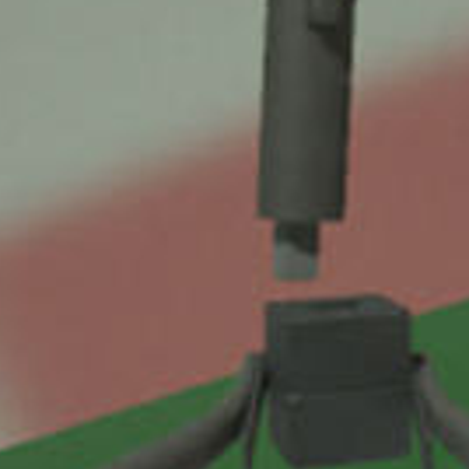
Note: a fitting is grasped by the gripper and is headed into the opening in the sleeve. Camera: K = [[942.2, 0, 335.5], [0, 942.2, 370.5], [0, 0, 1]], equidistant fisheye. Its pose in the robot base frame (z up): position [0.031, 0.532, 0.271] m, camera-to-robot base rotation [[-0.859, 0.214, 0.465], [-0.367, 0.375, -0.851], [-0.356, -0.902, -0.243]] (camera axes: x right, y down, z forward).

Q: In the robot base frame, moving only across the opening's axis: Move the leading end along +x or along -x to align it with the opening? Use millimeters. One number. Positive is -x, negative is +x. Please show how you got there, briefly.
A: Move right ≈ 6.0 mm, along [-0.86, -0.39, -0.34]
Move to the far side ≈ -9.7 mm, along [0.41, -0.91, 0.01]
x: 6.0 × -0.86 + -9.7 × 0.41 = -9.1 mm
Answer: +9.1
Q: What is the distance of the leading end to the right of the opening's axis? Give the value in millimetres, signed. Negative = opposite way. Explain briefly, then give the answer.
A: Leading end at (297, 279), opening at (335, 305)
Gap along the axis ≈ 2.7 mm
Pushed straight in, it lands at (298, 295)
Its miss has a component of 36.9 px left
Scale that way ≈ 6.19 px/mm
Offset = 36.9 / 6.19 = 6.0 mm
Answer: -6.0
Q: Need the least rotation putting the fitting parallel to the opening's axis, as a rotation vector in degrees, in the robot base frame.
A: [-3, 3, 0]
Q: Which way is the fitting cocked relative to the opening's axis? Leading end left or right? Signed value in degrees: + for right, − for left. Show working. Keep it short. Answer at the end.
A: Leading end at (297, 279)
30 mm back along its center line: (306, 98)
If it were straight, that would be at (293, 97)
The difference has a component of 13.1 px right
At about 6.17 px/mm, that's 13.1 / 6.17 = 2.1 mm
Its back end leans asin(2.1 / 30) = 4° that way, so its leading end points left
Answer: -4
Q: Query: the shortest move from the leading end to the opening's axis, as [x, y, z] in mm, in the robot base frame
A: [-9.1, 6.5, -2.1]
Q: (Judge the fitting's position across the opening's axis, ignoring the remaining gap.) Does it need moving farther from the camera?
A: No.
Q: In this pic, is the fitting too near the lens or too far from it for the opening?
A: Too far
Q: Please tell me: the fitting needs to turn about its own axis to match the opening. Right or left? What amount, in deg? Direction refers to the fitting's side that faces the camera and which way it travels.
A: Can't tell exactly from this view: somewhere between 21 degrees left and 14 degrees right. I'd look again from closer, or from another side.
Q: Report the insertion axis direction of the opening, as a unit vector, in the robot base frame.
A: [0.31, 0.13, -0.94]
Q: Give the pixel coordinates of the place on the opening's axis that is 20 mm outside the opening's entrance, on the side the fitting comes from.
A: (332, 178)
